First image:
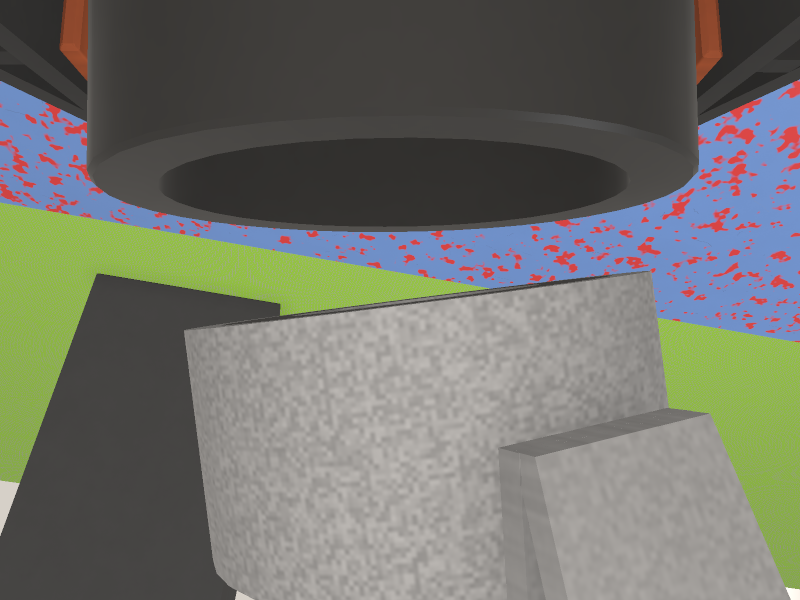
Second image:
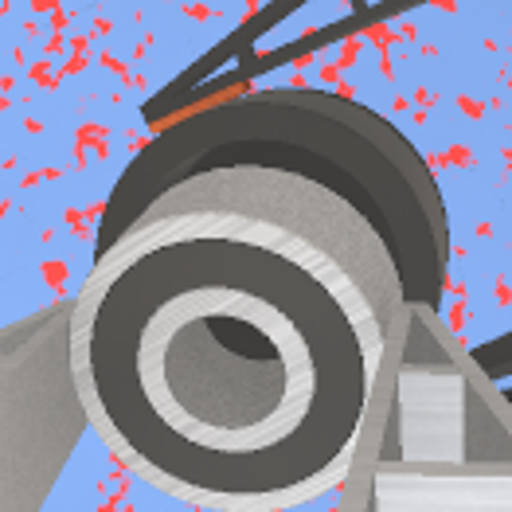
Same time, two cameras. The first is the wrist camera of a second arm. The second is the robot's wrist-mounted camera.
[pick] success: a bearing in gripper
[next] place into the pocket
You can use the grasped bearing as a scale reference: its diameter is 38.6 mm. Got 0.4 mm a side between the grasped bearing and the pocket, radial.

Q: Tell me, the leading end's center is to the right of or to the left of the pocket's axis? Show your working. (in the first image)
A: Leading end at (416, 299), pocket at (394, 195)
Gap along the axis ≈ 9.2 mm
Pushed straight in, it lands at (414, 194)
Its miss has a component of 20.3 px to the right
Scale that way ≈ 11.5 px/mm
Offset = 20.3 / 11.5 = 1.8 mm
=> right

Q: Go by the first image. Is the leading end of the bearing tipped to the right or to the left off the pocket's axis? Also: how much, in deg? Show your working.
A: Leading end at (416, 299)
10 mm back along its center line: (430, 415)
If it were straight, that would be at (417, 417)
The difference has a component of 13.5 px to the right
At about 11.68 px/mm, that's 13.5 / 11.68 = 1.2 mm
Its back end leans asin(1.2 / 10) = 7° that way, so its leading end points to the left
=> left, 7 degrees

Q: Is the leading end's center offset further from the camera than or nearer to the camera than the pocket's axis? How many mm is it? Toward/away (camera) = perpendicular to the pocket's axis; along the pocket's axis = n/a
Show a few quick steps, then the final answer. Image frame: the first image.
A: The first image: leading end at (416, 299), pocket at (394, 195)
The second image: leading end at (256, 309), pocket at (261, 282)
Let g be the gap along the axis, d the offset away from the first image's camera, and s the offset to the right in the first image
s ≈ 1.8 mm
In the first image it looks 8.9 mm out along the axis: 0.98 g + 0.18 d = 8.9
In the second image it looks 3.1 mm out along the axis: 0.33 g + 0.86 d + 0.38 s = 3.1
Solving: g = 9.2 mm, d = -0.7 mm
=> nearer, 0.7 mm

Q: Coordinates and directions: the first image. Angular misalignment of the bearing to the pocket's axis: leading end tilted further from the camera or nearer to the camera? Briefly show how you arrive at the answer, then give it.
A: If it were straight, the bearing would be seen about 88° from end-on
It's seen about 91° from end-on
Its back end leans 91 - 88 = 3° further from the camera, so its leading end points nearer to the camera
=> nearer
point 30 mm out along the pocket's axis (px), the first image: (398, 544)
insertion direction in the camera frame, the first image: [-0.01, -1.00, 0.05]
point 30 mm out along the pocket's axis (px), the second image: (205, 348)
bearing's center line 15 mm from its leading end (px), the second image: (231, 359)
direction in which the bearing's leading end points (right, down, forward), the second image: [0.00, -0.33, 0.94]
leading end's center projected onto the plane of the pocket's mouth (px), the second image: (270, 291)

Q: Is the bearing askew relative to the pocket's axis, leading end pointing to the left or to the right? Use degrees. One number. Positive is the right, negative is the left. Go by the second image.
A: 0
